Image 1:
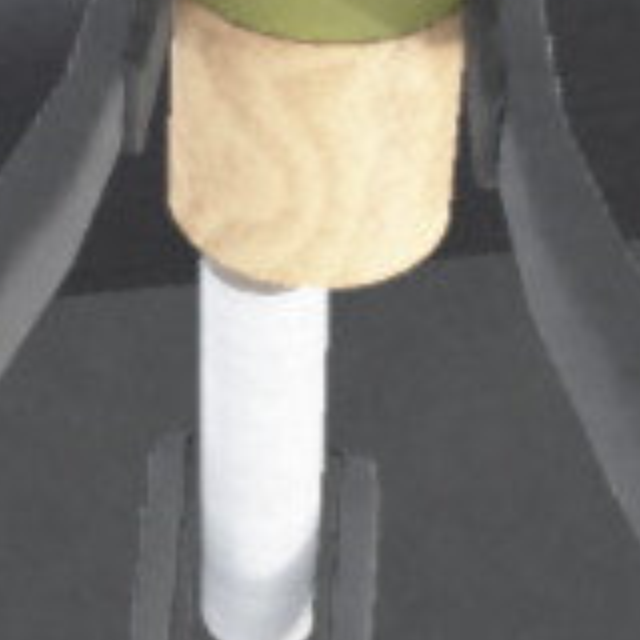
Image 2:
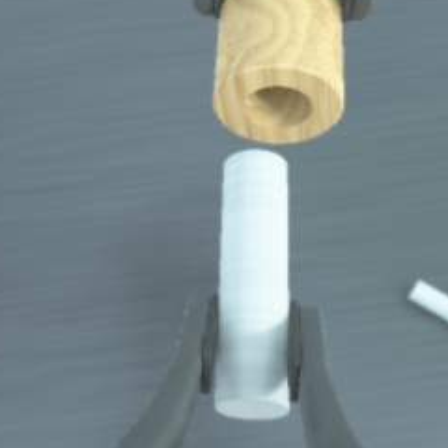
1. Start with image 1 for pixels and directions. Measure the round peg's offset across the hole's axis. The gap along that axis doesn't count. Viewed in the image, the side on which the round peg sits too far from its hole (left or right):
Left
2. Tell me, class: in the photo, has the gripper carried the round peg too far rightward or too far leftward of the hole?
It has carried it too far leftward.
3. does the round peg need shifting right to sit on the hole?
yes
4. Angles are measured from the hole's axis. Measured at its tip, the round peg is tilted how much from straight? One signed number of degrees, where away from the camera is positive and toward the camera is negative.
-2°
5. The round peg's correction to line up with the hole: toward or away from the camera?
Toward
